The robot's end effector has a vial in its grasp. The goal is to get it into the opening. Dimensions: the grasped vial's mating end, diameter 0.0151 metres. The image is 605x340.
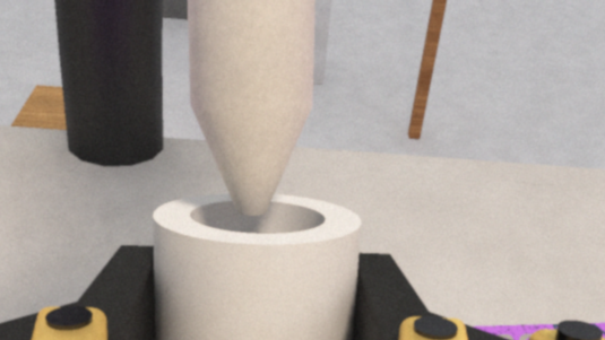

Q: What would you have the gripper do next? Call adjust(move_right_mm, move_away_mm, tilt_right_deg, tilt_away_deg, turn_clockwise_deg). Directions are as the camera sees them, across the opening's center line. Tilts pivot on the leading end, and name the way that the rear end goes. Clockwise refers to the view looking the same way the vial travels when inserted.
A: adjust(0.8, -0.4, 1, 0, 0)
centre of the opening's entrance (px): (258,215)
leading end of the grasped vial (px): (251,212)
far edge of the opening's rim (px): (258,200)
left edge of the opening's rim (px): (190,213)
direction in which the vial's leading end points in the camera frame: [-0.02, 0.93, 0.35]
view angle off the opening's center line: 76°
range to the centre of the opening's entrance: 10.2 cm
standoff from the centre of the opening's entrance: 0 mm
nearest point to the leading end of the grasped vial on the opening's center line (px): (258,212)
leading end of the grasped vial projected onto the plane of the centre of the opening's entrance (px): (251,214)
